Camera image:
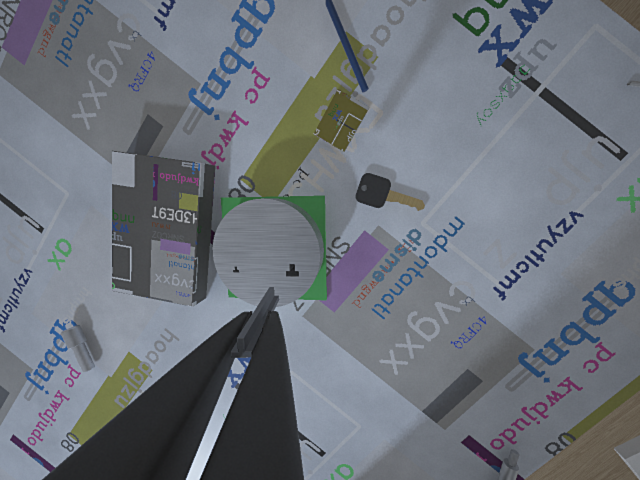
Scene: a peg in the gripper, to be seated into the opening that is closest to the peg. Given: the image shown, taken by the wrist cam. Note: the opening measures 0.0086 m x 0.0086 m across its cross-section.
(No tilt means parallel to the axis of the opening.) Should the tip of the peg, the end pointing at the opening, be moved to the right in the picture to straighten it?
Yes
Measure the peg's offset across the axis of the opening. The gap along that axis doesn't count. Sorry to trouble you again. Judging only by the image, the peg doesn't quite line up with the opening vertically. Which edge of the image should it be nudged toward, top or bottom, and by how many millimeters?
Top, 4.8 mm
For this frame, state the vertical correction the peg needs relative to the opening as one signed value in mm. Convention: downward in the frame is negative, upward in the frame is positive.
+4.8 mm
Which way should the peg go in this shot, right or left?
It should go right.
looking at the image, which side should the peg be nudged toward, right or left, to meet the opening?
right
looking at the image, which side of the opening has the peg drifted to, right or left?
left
